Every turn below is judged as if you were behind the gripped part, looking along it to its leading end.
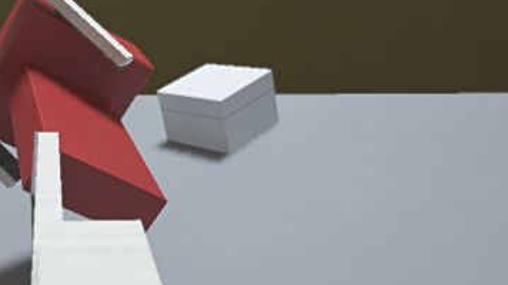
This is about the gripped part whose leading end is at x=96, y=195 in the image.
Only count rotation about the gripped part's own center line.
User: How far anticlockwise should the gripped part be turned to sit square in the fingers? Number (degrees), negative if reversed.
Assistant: 10.1
